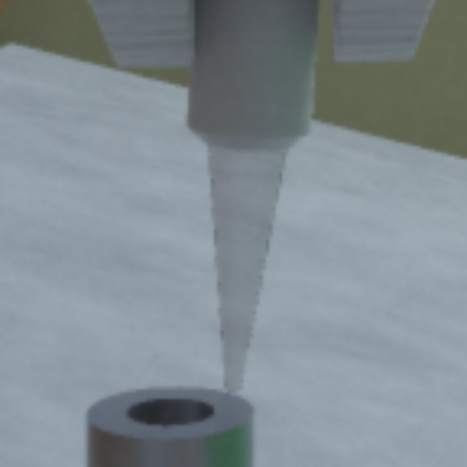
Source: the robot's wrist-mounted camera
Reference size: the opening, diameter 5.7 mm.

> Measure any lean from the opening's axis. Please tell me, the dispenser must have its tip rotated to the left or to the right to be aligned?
To the right.
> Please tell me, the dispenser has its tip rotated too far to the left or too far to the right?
Too far to the left.
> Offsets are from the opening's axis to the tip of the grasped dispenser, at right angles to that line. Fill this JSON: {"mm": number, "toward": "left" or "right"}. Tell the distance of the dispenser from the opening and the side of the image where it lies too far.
{"mm": 4, "toward": "right"}
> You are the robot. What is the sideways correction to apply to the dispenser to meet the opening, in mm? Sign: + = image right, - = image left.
-4 mm
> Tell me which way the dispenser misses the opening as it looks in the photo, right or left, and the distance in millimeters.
Right, 4 millimeters
